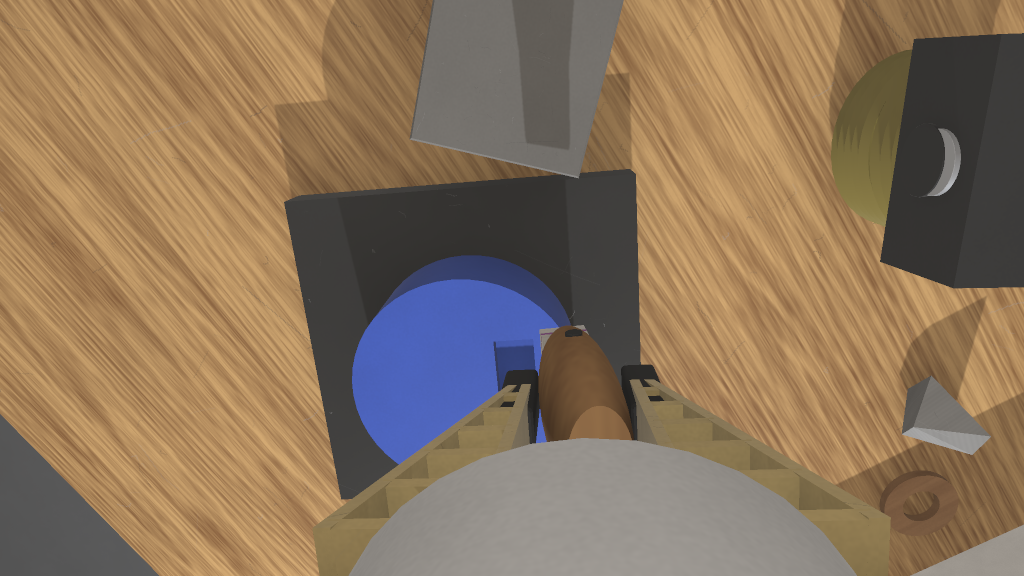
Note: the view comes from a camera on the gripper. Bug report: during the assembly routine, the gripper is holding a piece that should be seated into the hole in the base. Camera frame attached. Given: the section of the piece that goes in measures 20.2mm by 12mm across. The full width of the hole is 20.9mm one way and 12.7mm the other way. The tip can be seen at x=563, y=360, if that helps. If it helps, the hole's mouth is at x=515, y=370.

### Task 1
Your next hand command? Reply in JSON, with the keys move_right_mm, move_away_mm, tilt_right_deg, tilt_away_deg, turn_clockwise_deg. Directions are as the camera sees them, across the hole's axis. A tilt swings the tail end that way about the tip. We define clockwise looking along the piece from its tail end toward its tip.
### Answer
{"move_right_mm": -14.1, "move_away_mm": 14.7, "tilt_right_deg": -6, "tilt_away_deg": 2, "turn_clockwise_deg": 0}

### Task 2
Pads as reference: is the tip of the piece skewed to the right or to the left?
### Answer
Left

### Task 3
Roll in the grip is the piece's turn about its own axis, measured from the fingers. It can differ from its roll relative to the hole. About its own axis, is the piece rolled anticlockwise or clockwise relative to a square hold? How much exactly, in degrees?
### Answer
0°
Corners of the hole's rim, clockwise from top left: x=493, y=341, x=533, y=339, x=537, y=398, x=499, y=400
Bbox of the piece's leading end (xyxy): [540, 325, 585, 394]
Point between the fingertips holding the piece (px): x=580, y=386
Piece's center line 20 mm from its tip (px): x=574, y=390
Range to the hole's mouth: 20.3 cm
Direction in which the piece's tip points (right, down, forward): [-0.05, -0.26, 0.96]
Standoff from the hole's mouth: 25.1 mm
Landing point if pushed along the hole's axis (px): x=560, y=328
